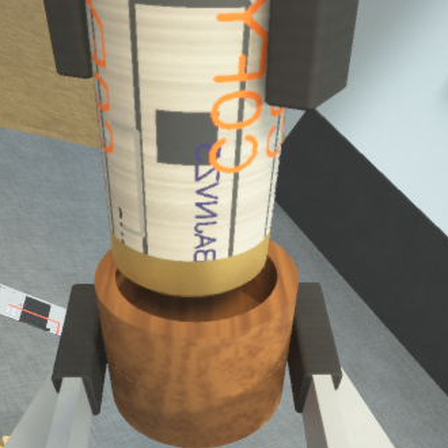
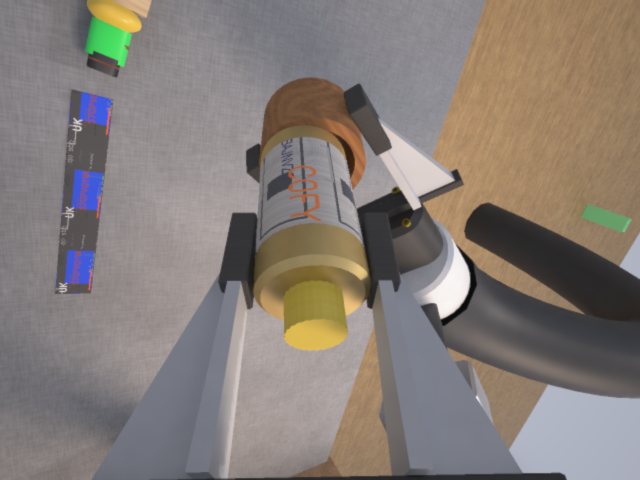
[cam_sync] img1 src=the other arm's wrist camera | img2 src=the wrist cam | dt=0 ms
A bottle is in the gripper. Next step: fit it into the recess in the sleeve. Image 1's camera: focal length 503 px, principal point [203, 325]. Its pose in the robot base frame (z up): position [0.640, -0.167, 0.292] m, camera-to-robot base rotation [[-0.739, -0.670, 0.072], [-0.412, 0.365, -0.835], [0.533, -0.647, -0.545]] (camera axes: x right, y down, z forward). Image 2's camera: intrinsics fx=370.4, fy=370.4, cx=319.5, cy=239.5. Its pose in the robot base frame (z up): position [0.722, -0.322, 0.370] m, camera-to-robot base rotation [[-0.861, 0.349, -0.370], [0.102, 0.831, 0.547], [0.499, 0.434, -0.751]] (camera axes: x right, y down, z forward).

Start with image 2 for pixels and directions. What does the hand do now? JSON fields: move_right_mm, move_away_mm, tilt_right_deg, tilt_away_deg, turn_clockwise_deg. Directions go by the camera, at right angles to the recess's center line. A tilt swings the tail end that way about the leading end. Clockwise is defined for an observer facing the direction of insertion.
{"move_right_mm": 3.8, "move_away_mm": 3.5, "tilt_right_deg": -2, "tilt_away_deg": 0, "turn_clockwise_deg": 0}
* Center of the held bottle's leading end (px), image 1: [189, 256]
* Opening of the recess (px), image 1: [196, 271]
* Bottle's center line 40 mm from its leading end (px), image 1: [192, 63]
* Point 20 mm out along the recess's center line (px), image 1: [195, 185]
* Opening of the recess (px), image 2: [312, 166]
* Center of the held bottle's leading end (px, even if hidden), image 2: [303, 160]
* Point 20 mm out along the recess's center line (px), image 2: [314, 197]
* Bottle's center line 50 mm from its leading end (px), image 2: [310, 253]
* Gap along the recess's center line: 0.6 mm
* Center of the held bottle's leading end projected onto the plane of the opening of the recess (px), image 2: [303, 159]
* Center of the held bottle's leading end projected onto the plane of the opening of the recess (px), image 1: [189, 259]
